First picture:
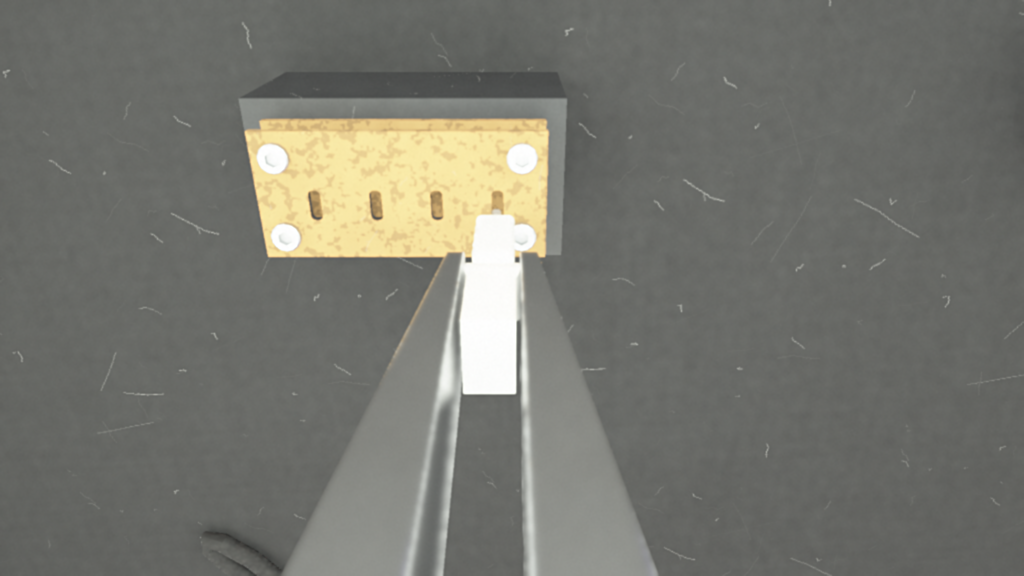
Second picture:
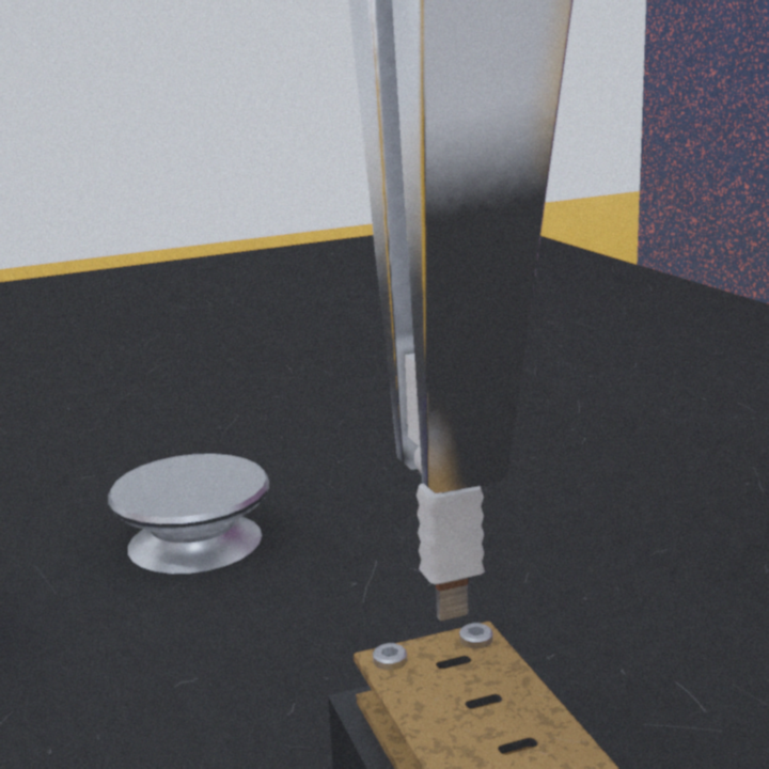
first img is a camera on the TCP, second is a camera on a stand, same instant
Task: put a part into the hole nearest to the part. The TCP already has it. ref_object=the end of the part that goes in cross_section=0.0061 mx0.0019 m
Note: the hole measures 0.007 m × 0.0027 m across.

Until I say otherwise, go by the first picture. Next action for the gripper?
It's lined up and straight, so guide it straight in.
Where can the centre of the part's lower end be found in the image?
(496, 222)
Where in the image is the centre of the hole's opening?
(497, 205)
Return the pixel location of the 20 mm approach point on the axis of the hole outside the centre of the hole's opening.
(495, 241)
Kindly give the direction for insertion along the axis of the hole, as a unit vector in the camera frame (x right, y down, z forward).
[0.00, -0.46, 0.89]
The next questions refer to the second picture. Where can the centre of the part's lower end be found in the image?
(452, 615)
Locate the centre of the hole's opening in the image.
(453, 662)
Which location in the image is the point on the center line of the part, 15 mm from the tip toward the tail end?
(450, 543)
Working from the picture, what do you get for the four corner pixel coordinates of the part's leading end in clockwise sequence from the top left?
(435, 616), (465, 609), (469, 614), (439, 621)
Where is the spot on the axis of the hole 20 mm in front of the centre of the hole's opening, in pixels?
(451, 568)
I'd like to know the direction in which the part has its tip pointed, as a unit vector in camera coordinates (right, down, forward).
[0.04, 0.94, 0.33]
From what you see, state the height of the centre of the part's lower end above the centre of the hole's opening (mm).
10.2
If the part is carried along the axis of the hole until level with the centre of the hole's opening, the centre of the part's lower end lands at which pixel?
(453, 662)
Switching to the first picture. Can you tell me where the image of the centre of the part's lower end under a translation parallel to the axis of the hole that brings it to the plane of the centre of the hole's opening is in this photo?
(497, 205)
